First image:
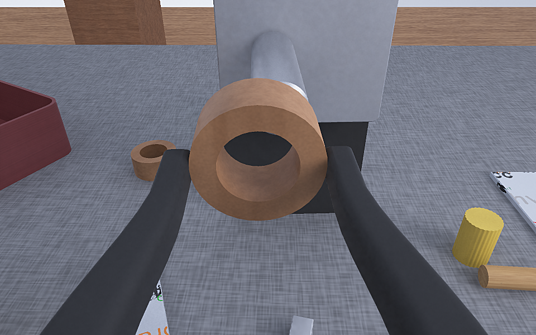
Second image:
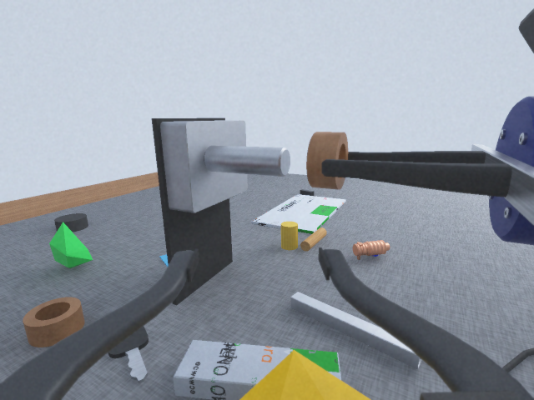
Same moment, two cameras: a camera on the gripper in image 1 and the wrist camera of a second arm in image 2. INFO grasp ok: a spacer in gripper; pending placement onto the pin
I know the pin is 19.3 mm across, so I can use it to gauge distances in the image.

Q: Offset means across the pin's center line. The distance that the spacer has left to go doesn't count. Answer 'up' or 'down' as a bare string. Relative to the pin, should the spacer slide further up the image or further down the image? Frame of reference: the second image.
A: down
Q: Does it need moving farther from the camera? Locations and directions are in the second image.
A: Yes.
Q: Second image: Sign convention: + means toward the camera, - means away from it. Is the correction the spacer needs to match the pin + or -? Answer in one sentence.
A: The correction is -.
